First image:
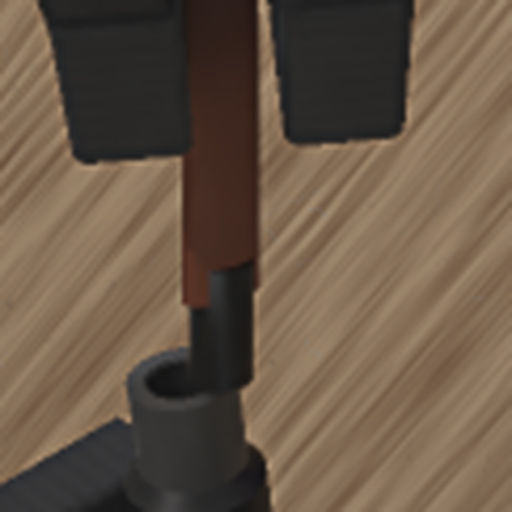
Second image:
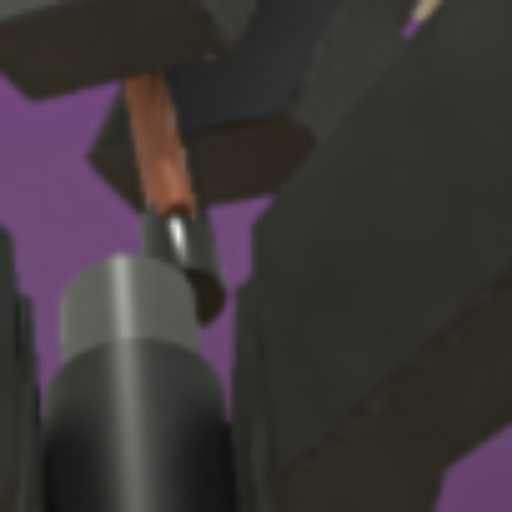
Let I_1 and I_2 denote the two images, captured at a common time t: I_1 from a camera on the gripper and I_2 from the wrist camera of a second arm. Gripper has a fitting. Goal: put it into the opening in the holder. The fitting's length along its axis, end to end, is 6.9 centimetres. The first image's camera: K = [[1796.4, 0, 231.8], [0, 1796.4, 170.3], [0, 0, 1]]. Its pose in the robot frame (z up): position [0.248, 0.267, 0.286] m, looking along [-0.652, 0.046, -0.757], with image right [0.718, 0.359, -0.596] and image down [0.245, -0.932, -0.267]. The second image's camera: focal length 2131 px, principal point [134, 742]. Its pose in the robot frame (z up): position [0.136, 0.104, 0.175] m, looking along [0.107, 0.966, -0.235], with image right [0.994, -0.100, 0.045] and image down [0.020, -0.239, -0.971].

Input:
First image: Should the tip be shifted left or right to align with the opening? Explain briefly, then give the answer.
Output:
Tip at [221, 378], opening at [181, 377]
Gap along the axis ≈ 1.5 mm
Pushed straight in, it lands at [223, 393]
Its miss has a component of 39.4 px right
Scale that way ≈ 12.05 px/mm
Offset = 39.4 / 12.05 = 3.3 mm
=> left
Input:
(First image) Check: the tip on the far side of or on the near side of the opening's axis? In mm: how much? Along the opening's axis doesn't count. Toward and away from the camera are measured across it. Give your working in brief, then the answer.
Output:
The first image: tip at [221, 378], opening at [181, 377]
The second image: tip at [190, 299], opening at [127, 307]
Let g be the gap along the axis, d the offset away from the first image's camera, and s the offset to the right in the first image
s ≈ 3.3 mm
In the first image it looks -0.5 mm out along the axis: 0.84 g + 0.54 d - 0.01 s = -0.5
In the second image it looks 4.5 mm across the axis (right is positive): -0.84 d + 0.54 s = 4.5
Solving: g = 1.5 mm, d = -3.2 mm
=> 3.2 mm to the near side
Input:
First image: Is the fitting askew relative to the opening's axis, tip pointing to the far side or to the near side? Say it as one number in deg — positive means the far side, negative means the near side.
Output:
-8
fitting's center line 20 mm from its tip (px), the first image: [220, 145]
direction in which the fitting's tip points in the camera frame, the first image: [0.00, 0.95, 0.31]
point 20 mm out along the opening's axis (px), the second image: [115, 129]
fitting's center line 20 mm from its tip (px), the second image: [161, 163]
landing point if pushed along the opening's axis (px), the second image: [191, 314]
